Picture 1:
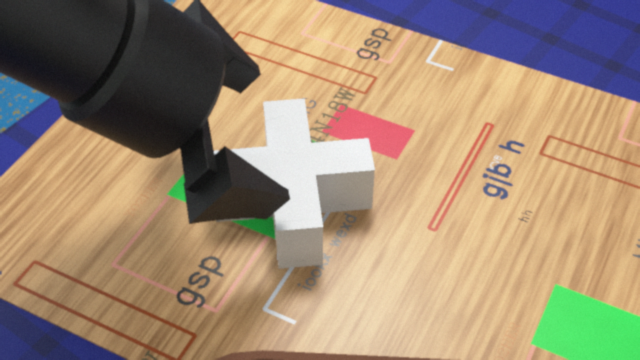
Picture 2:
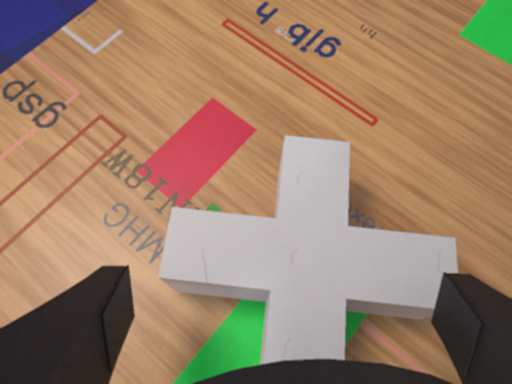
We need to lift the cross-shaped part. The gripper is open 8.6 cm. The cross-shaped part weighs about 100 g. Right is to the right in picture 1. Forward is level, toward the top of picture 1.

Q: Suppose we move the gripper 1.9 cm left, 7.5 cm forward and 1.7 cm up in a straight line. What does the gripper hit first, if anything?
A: Nothing
